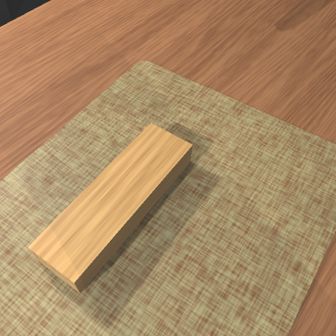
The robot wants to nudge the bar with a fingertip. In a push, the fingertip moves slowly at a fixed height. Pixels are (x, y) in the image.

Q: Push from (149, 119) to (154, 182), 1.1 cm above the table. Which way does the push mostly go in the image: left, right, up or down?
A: down

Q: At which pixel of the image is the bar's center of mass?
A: (119, 199)

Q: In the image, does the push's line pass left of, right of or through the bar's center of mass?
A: Right of it

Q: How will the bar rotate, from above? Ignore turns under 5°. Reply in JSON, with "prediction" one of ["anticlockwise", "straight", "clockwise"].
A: {"prediction": "clockwise"}
